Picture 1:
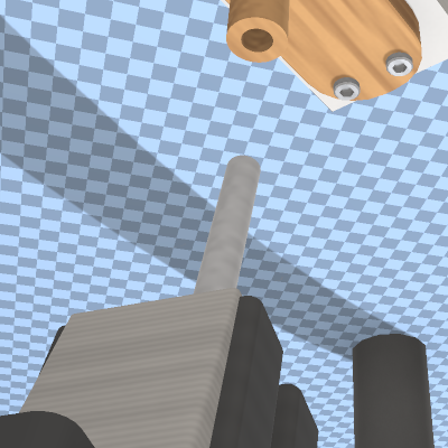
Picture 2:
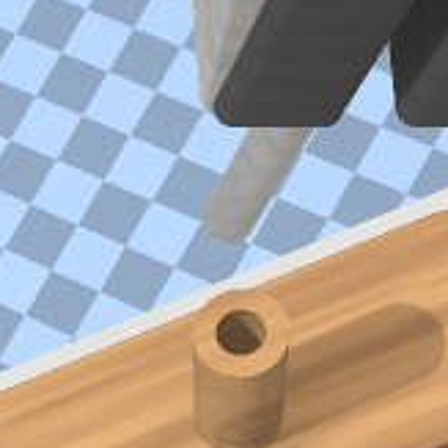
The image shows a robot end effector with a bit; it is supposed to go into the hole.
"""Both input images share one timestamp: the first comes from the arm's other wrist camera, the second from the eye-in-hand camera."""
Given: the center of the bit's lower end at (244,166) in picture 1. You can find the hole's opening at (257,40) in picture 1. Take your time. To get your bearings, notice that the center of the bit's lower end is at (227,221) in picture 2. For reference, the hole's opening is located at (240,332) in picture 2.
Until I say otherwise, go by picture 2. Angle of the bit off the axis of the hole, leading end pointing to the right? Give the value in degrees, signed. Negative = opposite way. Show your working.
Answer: Leading end at (227,221)
10 mm back along its center line: (265,156)
If it were straight, that would be at (228,158)
The difference has a component of 37.2 px to the right
At about 15.11 px/mm, that's 37.2 / 15.11 = 2.5 mm
Its back end leans asin(2.5 / 10) = 14° that way, so its leading end points to the left
So: -14

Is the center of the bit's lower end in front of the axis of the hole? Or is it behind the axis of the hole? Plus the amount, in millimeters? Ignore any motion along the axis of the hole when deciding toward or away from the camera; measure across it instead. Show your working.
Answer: Picture 2: leading end at (227,221), hole at (240,332)
Picture 1: leading end at (244,166), hole at (257,40)
Let g be the gap along the axis, d the offset away from picture 2's camera, and s the offset to the right in picture 2
s ≈ -1.2 mm
In picture 2 it looks 8.0 mm out along the axis: 0.38 g + 0.93 d + 0.01 s = 8.0
In picture 1 it looks 14.2 mm out along the axis: 0.68 g + 0.21 d - 0.7 s = 14.2
Solving: g = 19.4 mm, d = 0.7 mm
So: 0.7 mm behind

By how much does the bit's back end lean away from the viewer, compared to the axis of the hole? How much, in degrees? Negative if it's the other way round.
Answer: +1

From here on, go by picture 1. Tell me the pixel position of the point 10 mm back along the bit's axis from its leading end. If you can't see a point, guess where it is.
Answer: (230,225)

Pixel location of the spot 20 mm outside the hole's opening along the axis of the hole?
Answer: (248,164)

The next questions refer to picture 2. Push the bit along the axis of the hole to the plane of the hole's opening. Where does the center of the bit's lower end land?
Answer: (226,323)

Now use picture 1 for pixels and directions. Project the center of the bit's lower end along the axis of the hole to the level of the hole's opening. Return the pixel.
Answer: (253,48)

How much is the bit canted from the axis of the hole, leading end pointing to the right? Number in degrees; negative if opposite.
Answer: +5

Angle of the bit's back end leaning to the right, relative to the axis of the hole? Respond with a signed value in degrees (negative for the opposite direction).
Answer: -5
